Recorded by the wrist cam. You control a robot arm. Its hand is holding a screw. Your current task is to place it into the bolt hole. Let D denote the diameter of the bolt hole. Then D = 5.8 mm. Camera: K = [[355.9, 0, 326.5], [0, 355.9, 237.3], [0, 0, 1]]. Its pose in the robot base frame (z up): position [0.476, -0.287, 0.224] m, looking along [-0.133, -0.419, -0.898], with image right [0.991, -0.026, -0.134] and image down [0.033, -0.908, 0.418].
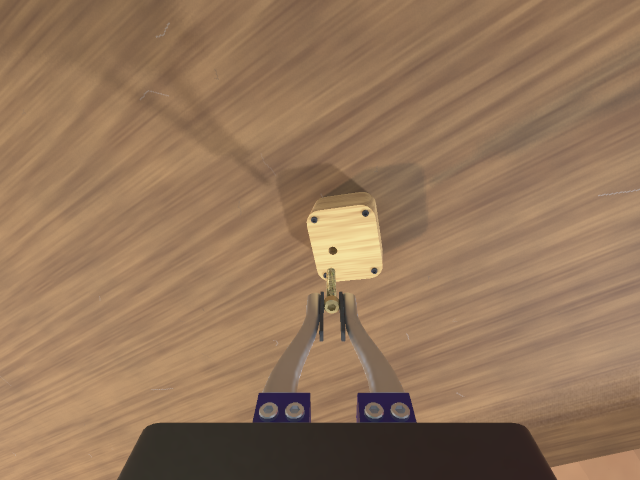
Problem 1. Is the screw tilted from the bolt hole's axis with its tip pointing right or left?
Left
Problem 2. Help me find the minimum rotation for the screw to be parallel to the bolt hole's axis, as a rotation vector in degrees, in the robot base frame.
[1, -8, 0]
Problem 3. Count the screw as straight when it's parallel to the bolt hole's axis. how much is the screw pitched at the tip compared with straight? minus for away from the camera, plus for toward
-3°
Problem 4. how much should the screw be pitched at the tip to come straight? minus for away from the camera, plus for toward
+3°
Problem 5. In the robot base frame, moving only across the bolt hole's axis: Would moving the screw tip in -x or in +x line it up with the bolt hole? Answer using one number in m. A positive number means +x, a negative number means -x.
-0.002
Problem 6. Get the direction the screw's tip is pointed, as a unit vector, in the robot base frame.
[-0.13, -0.01, -0.99]
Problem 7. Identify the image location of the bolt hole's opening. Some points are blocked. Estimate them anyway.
(332, 250)
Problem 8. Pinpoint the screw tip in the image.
(331, 271)
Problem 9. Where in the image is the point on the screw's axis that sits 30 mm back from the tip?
(331, 301)
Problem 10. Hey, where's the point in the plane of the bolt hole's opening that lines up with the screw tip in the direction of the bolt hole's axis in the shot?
(336, 250)
